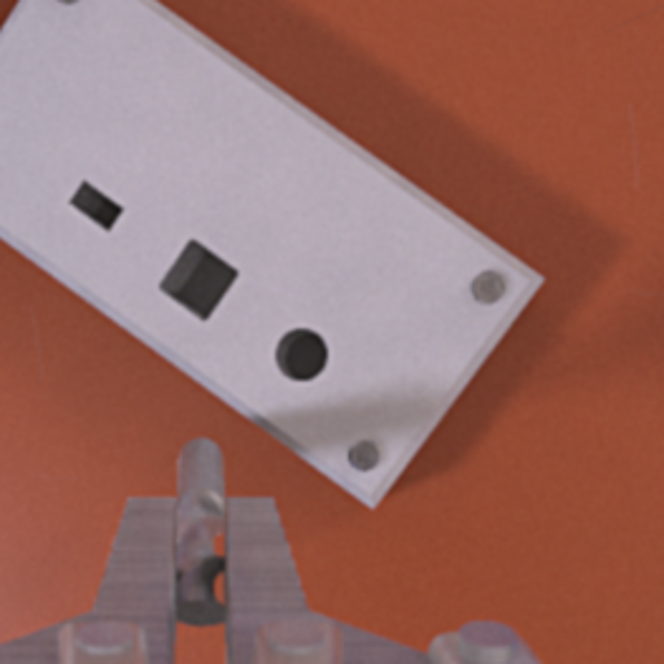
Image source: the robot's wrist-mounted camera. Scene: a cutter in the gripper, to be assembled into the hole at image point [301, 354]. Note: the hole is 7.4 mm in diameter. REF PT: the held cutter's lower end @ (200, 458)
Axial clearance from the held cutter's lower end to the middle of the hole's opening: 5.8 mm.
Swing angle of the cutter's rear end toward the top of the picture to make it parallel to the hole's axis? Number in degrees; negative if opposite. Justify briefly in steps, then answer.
Leading end at (200, 458)
50 mm back along its center line: (200, 569)
If it were straight, that would be at (128, 476)
The difference has a component of 93.0 px toward the bottom of the picture
At about 9.59 px/mm, that's 93.0 / 9.59 = 9.7 mm
Its rear end leans asin(9.7 / 50) = 11° that way, so its leading end points toward the top of the picture
=> 11
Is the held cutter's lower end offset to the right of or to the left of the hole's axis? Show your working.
Leading end at (200, 458), hole at (301, 354)
Gap along the axis ≈ 5.8 mm
Pushed straight in, it lands at (206, 457)
Its miss has a component of 94.3 px to the left
Scale that way ≈ 7.07 px/mm
Offset = 94.3 / 7.07 = 13.3 mm
=> Left
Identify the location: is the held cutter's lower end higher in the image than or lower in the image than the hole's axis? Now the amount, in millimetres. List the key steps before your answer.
Leading end at (200, 458), hole at (301, 354)
Gap along the axis ≈ 5.8 mm
Pushed straight in, it lands at (206, 457)
Its miss has a component of 102.4 px toward the bottom of the picture
Scale that way ≈ 7.16 px/mm
Offset = 102.4 / 7.16 = 14.3 mm
=> Lower, 14.3 mm
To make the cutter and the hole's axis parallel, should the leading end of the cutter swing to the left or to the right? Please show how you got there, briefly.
Leading end at (200, 458)
50 mm back along its center line: (200, 569)
If it were straight, that would be at (128, 476)
The difference has a component of 69.2 px to the right
At about 9.48 px/mm, that's 69.2 / 9.48 = 7.3 mm
Its rear end leans asin(7.3 / 50) = 8° that way, so its leading end points to the left
=> Right
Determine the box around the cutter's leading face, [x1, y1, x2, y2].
[183, 441, 218, 475]
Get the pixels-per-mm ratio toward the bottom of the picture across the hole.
7.3
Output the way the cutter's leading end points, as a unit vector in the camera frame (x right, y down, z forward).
[0.00, -0.31, 0.95]
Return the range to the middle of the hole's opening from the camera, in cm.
20.1 cm
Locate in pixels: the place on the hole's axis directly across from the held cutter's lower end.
(298, 353)
